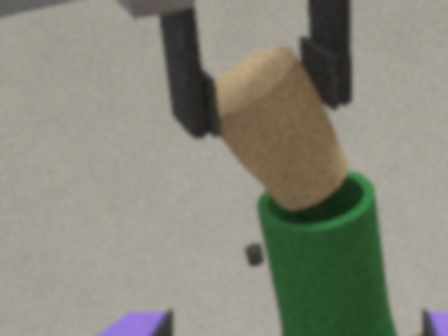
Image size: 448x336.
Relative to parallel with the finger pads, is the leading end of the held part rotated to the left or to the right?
Right
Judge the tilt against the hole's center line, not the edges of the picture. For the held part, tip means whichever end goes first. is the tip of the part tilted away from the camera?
yes
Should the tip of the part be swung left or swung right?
It should be swung left.
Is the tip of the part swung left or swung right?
It's swung right.
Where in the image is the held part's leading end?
(312, 181)
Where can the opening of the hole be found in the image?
(315, 197)
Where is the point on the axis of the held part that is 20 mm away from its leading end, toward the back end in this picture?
(280, 132)
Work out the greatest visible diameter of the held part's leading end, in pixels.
80
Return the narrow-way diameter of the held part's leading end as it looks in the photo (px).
39
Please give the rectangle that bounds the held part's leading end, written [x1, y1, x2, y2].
[278, 154, 348, 209]
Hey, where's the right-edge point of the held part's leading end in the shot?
(347, 162)
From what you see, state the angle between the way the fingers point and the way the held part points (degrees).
27
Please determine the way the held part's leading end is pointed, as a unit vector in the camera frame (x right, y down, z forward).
[0.47, 0.74, 0.49]
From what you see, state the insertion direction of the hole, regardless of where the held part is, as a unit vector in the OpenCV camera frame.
[0.13, 0.87, 0.47]
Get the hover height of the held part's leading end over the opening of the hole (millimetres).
6.0
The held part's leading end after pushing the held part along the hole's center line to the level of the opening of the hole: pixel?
(315, 197)
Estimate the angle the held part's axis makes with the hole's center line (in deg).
21
